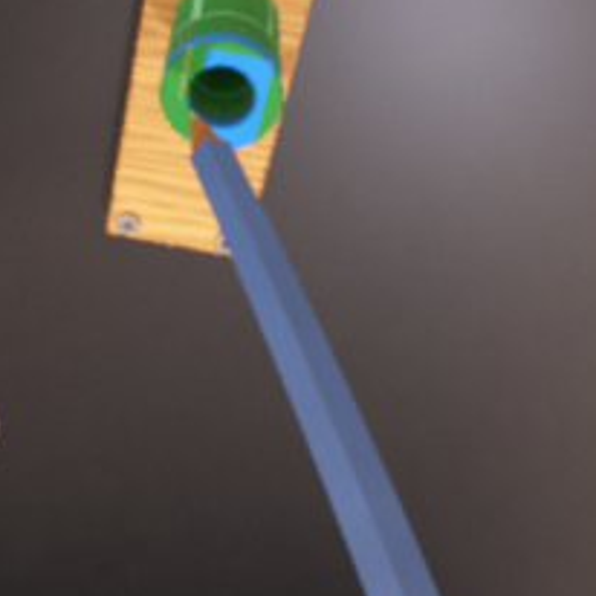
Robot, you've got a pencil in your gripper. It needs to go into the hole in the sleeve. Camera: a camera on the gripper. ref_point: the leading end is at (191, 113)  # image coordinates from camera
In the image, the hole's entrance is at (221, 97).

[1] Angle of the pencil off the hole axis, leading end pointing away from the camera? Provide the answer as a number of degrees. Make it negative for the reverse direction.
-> -3

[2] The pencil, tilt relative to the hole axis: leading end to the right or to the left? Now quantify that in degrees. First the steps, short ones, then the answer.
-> Leading end at (191, 113)
50 mm back along its center line: (267, 276)
If it were straight, that would be at (172, 258)
The difference has a component of 96.4 px to the right
At about 6.59 px/mm, that's 96.4 / 6.59 = 14.6 mm
Its back end leans asin(14.6 / 50) = 17° that way, so its leading end points to the left
Answer: Left, 17°

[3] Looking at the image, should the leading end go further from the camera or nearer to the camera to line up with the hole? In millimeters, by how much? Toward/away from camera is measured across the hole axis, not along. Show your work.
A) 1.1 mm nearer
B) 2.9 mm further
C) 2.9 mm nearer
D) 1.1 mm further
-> Leading end at (191, 113), hole at (221, 97)
Gap along the axis ≈ 11.1 mm
Pushed straight in, it lands at (194, 89)
Its miss has a component of 5.1 px nearer to the camera
Scale that way ≈ 4.45 px/mm
Offset = 5.1 / 4.45 = 1.1 mm
Answer: D
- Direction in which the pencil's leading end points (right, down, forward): [-0.18, -0.77, 0.62]
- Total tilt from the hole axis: 17°
